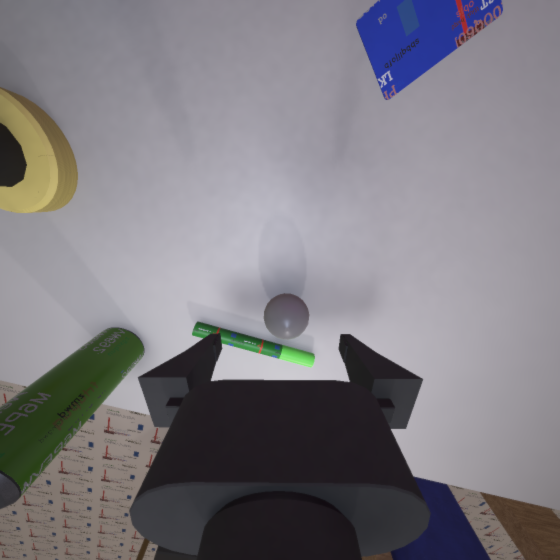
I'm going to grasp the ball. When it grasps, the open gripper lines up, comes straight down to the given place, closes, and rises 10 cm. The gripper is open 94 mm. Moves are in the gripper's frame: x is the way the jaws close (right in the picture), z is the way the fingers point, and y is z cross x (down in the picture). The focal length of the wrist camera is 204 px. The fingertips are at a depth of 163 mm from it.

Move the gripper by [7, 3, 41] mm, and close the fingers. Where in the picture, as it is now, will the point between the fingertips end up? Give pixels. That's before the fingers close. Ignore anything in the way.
[287, 316]

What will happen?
It's held firmly, and lifts cleanly.

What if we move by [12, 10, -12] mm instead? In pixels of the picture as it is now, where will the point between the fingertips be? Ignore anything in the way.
[296, 361]

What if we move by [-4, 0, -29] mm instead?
[273, 369]
